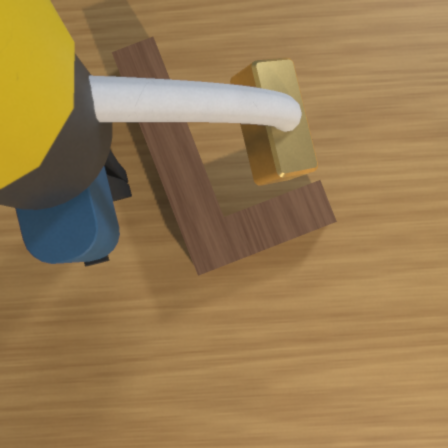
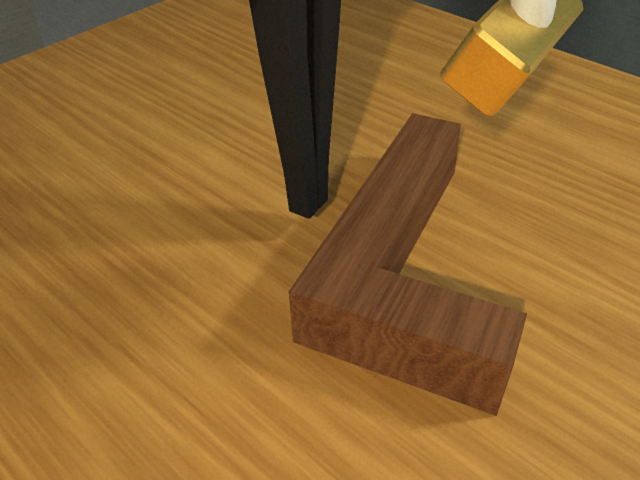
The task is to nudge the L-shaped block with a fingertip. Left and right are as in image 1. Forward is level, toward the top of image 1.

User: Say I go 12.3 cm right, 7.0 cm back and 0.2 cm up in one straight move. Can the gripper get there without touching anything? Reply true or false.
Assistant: false
